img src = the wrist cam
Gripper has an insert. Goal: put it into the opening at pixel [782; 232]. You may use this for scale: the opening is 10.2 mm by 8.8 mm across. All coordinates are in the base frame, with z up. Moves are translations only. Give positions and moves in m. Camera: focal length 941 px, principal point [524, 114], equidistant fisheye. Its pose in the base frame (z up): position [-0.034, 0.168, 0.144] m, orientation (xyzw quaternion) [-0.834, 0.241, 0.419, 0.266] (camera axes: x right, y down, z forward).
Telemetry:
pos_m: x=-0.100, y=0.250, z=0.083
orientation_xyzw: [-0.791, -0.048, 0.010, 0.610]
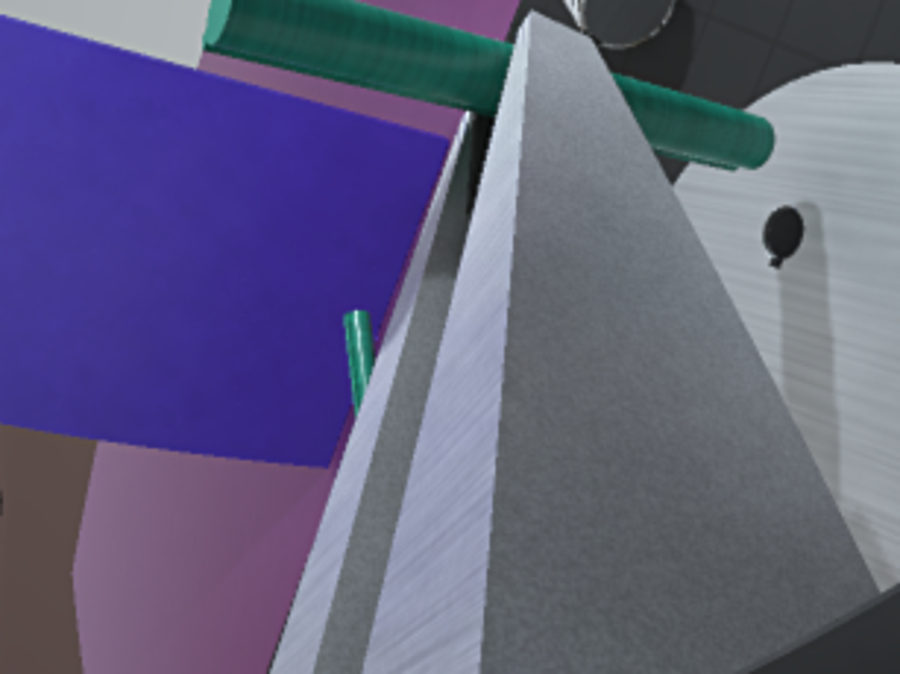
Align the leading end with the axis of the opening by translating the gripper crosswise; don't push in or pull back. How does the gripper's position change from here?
x=-0.008, y=-0.010, z=0.000
